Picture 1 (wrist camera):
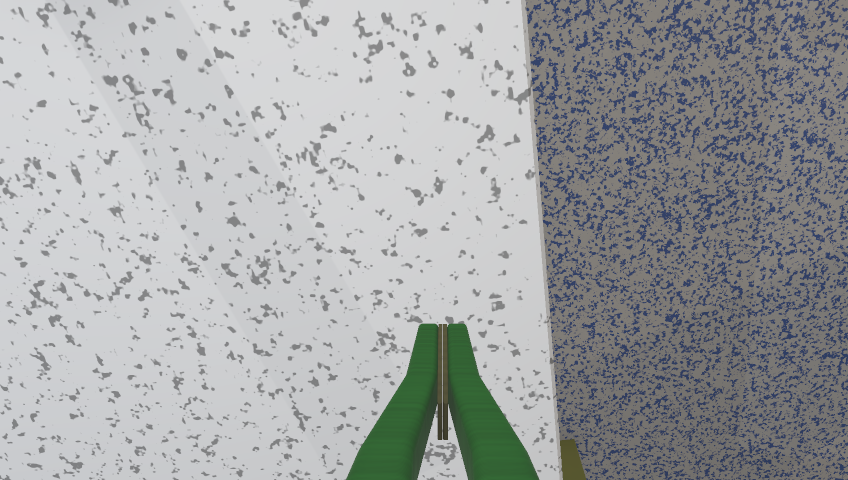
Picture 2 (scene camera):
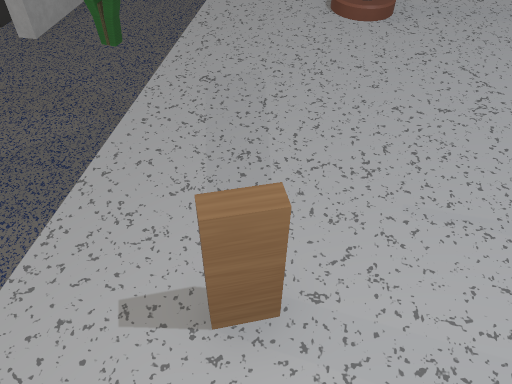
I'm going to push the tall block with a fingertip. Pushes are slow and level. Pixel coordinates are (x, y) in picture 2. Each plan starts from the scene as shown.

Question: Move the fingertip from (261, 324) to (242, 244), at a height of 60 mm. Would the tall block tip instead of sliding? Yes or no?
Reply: Yes

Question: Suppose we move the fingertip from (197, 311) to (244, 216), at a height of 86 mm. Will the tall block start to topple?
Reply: Yes
